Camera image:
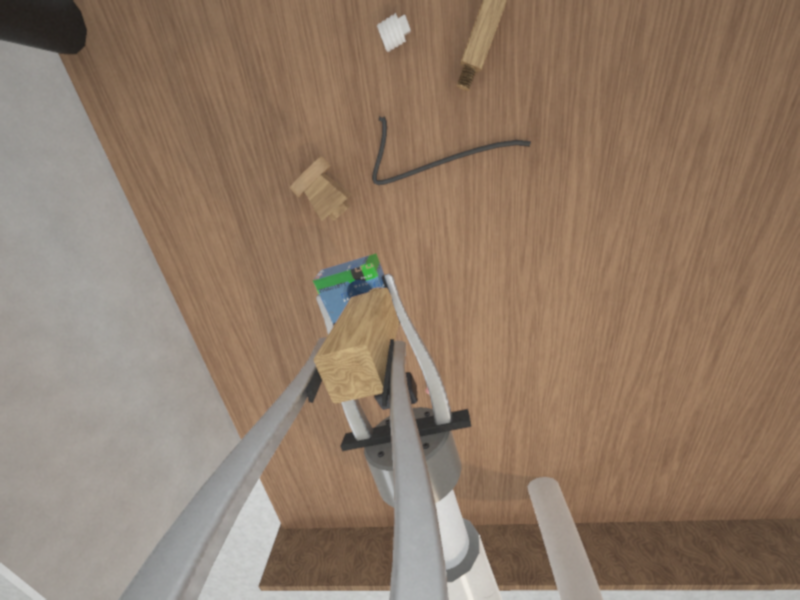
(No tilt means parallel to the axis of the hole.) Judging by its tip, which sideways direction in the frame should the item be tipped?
Left
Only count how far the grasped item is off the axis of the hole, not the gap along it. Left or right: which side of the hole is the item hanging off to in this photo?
right
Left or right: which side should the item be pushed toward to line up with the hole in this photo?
left
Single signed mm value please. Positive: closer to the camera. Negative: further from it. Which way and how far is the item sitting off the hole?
6
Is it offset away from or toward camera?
Toward
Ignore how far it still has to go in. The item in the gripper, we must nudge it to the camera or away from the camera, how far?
Away from the camera, 6 mm.
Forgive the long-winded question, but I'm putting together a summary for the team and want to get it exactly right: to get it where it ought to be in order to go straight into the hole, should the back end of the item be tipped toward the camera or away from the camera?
Away
